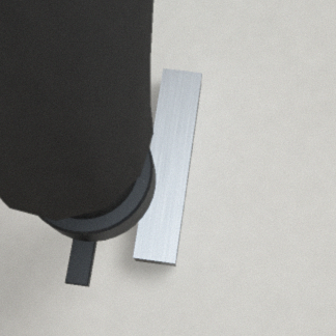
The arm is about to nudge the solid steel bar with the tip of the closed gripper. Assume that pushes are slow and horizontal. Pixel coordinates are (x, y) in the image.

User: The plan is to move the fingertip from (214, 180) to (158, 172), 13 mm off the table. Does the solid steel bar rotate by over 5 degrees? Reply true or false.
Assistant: true
